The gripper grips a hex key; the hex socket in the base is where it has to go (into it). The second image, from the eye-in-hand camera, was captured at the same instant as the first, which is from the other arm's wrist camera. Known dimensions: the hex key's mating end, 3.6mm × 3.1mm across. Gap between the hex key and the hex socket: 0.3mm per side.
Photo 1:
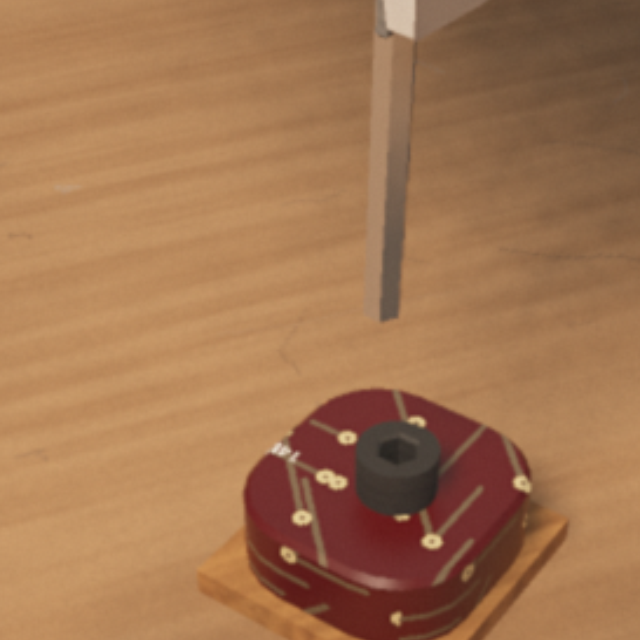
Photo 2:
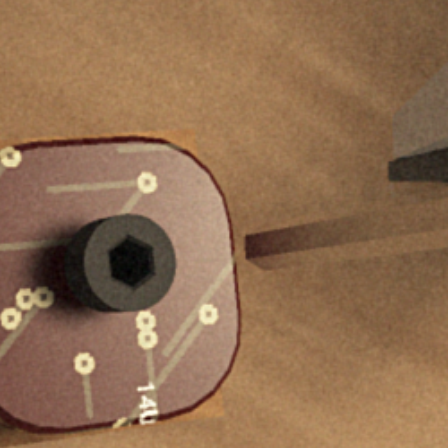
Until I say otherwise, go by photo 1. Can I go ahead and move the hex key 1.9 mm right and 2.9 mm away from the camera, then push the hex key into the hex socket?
Not yet. Twist the hex key 5° counterclockwise, as seen from its rear end. Then make that move, and slide it straight in.
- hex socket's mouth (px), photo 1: (398, 448)
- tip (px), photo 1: (382, 312)
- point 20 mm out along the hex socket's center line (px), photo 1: (404, 285)
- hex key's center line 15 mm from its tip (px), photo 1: (389, 166)
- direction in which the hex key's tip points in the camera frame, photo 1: [-0.02, 0.74, 0.68]
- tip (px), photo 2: (262, 247)
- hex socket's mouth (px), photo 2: (130, 262)
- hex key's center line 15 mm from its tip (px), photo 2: (355, 232)
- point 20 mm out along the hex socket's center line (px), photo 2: (226, 249)
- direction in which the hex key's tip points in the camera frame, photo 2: [-0.42, 0.00, 0.91]
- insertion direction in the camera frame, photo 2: [-0.44, -0.01, 0.90]
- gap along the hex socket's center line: 19.1 mm
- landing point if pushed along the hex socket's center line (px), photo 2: (168, 259)
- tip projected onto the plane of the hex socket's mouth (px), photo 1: (378, 467)
